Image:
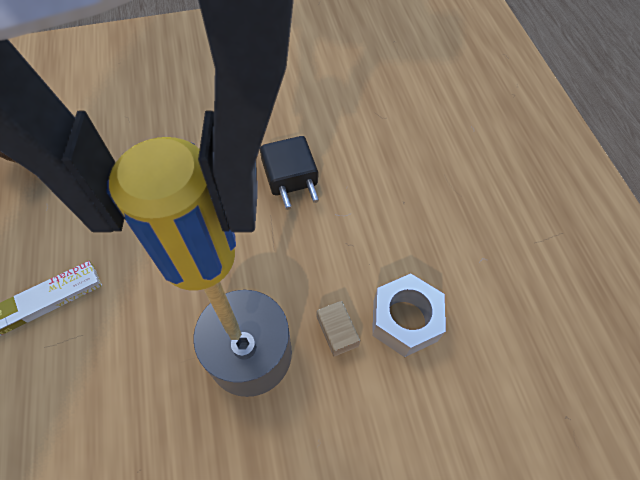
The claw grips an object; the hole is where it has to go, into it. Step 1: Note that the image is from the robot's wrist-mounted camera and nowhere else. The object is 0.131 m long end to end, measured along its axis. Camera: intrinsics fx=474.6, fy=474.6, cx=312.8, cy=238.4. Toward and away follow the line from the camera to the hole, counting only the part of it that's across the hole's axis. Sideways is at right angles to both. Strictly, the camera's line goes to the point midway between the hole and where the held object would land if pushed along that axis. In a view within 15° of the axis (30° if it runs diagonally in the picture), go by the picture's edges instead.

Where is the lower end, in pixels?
(235, 334)
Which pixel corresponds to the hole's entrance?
(242, 343)
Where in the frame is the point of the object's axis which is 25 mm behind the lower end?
(227, 317)
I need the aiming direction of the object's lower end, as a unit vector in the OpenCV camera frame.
[0.00, 0.47, 0.88]
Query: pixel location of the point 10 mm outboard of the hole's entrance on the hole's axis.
(239, 337)
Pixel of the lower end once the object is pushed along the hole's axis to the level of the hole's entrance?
(238, 340)
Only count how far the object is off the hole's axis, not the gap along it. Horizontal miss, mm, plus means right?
-1.4 mm
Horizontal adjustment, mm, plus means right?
1.4 mm
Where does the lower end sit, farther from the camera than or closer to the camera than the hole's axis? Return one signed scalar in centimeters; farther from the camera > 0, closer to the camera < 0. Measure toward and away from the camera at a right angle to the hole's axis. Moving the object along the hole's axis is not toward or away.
+0.24
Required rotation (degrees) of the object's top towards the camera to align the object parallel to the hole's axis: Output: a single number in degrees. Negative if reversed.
0
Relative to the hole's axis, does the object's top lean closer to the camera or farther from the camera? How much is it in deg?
0°
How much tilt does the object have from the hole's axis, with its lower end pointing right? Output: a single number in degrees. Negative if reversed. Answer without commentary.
0
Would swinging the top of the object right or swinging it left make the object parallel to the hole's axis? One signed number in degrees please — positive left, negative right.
0
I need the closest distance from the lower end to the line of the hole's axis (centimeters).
0.28
